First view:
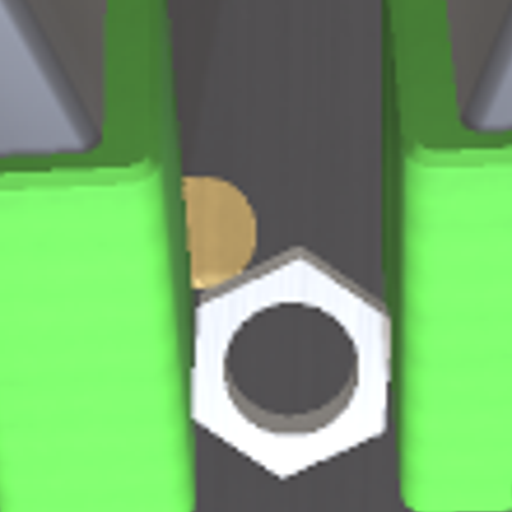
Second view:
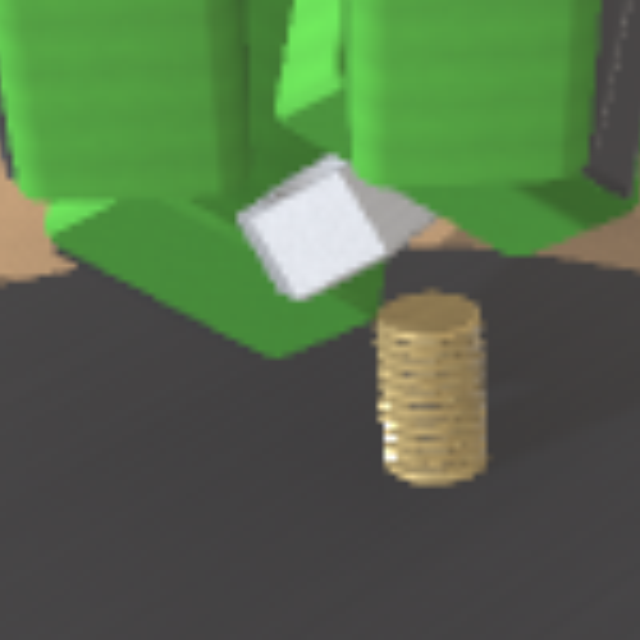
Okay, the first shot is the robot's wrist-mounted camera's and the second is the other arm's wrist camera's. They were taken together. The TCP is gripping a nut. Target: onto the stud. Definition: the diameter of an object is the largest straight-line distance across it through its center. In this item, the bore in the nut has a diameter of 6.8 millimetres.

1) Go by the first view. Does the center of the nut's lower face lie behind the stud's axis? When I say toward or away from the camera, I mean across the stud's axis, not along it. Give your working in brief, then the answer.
The first view: leading end at (290, 351), stud at (211, 233)
The second view: leading end at (369, 253), stud at (427, 313)
Let g be the gap along the axis, d the offset away from the first view's camera, and s the offset downward in the first view
s ≈ 5.9 mm
In the first view it looks 4.3 mm out along the axis: 0.48 g + 0.88 d - 0.04 s = 4.3
In the second view it looks 3.3 mm out along the axis: 0.9 g - 0.3 d - 0.3 s = 3.3
Solving: g = 6.2 mm, d = 1.8 mm
Final answer: yes
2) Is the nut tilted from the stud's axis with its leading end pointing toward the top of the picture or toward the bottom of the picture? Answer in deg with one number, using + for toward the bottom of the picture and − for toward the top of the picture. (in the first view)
-9
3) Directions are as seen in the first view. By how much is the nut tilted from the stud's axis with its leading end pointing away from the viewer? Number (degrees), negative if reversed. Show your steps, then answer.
Leading end at (290, 351)
10 mm back along its center line: (292, 388)
If it were straight, that would be at (396, 363)
The difference has a component of 86.6 px toward the viewer
At about 17.72 px/mm, that's 86.6 / 17.72 = 4.9 mm
Its back end leans asin(4.9 / 10) = 29° that way, so its leading end points away from the viewer
Final answer: 29
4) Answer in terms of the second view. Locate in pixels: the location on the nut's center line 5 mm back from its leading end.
(320, 172)
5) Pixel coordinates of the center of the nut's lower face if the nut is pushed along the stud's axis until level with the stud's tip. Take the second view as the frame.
(376, 359)
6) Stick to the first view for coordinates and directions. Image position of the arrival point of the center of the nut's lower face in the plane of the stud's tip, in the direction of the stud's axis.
(231, 344)
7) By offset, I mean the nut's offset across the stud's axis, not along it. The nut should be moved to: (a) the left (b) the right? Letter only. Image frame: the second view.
b
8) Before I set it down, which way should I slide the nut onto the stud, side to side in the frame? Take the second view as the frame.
Right
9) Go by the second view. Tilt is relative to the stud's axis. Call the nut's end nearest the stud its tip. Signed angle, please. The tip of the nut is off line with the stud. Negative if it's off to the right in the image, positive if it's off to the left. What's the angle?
-27°
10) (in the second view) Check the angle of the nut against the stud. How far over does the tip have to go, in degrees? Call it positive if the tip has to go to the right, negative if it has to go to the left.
-27°
